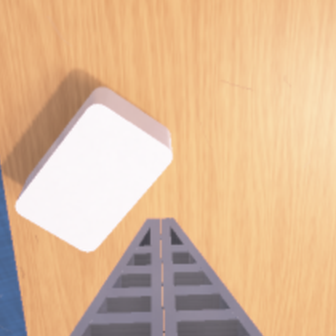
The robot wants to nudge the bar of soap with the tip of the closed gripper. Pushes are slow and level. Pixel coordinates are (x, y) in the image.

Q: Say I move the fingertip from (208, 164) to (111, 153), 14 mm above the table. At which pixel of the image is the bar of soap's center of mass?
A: (94, 170)

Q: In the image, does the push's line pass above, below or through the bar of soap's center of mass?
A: Above it

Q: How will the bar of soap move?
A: It slides, and turns counterclockwise by about 30° (seen from above).
